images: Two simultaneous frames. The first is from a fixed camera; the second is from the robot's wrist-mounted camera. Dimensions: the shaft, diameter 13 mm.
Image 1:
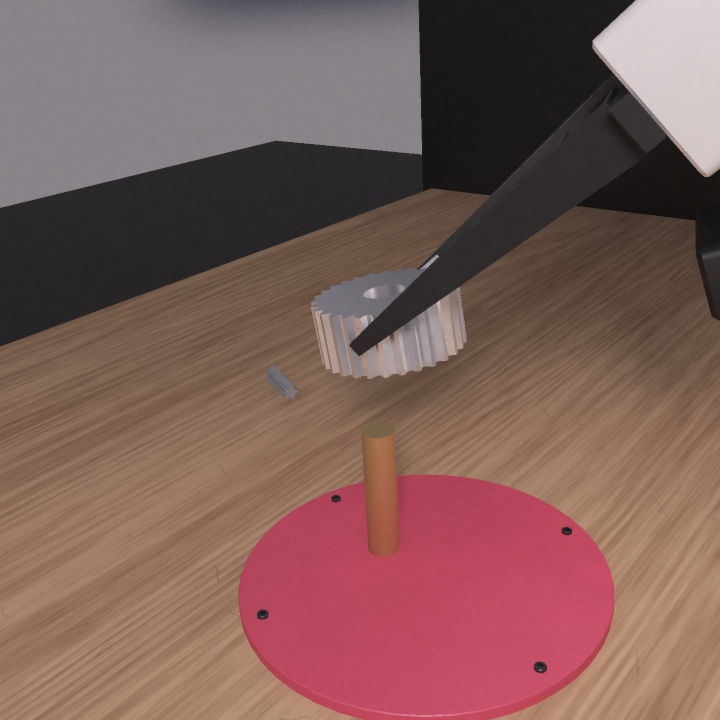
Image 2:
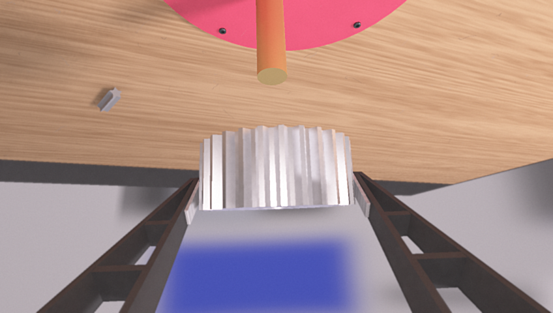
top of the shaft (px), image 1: (378, 430)
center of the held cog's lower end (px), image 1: (393, 348)
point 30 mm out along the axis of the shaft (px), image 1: (374, 359)
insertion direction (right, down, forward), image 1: [0.05, 0.91, 0.41]
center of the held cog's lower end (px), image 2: (274, 146)
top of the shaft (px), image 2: (272, 76)
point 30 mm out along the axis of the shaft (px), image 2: (274, 141)
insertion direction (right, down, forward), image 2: [-0.04, -0.95, 0.32]
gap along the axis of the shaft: 35.1 mm
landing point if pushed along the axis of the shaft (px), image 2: (271, 65)
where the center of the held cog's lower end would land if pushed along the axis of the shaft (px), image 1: (397, 432)

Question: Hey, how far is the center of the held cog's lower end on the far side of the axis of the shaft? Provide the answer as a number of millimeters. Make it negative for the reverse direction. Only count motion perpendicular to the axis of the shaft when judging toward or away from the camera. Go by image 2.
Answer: -7.8

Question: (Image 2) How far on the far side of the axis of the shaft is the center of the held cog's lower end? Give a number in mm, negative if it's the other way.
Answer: -7.8

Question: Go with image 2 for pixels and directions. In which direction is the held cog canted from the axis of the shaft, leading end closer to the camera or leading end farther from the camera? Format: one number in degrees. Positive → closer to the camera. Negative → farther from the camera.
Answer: 7
